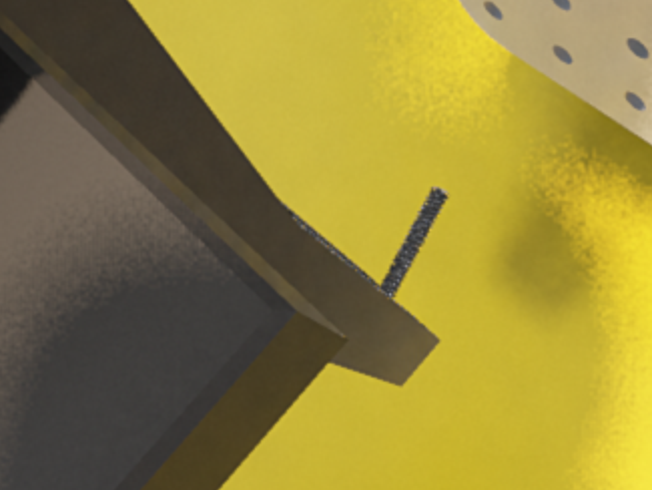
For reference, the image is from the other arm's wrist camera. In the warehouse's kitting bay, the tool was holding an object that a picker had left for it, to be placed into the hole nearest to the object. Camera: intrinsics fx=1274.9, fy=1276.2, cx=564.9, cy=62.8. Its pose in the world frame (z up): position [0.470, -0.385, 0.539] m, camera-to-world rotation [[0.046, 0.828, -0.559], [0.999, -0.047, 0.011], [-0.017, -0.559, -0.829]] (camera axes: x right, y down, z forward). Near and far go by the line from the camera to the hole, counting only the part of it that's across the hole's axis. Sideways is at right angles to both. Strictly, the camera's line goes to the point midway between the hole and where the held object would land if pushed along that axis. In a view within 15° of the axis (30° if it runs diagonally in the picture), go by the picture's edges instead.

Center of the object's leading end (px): [441, 190]
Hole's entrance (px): [562, 54]
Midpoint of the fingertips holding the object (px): [388, 332]
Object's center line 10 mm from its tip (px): [406, 255]
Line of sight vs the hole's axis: 64°
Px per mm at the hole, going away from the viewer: 3.0
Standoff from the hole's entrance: 28 mm
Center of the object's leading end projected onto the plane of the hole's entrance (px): [566, 57]
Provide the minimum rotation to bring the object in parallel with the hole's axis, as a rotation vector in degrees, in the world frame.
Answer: [-8, -9, -11]
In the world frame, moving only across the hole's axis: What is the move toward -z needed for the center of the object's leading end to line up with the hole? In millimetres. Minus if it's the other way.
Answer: 0
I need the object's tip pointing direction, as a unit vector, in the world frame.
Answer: [-0.85, 0.48, 0.21]
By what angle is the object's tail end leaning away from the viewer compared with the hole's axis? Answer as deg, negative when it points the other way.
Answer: 7
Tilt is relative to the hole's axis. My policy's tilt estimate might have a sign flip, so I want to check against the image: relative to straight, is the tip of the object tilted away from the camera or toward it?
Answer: The tip is tilted toward the camera.
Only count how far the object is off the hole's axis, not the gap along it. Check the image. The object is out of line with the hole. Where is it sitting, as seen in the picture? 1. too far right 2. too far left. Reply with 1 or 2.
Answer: 1
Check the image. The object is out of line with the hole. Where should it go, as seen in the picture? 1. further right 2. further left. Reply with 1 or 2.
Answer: 2
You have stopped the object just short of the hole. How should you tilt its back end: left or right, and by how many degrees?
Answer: Left, 15°
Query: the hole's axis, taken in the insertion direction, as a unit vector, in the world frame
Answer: [-0.76, 0.65, 0.00]
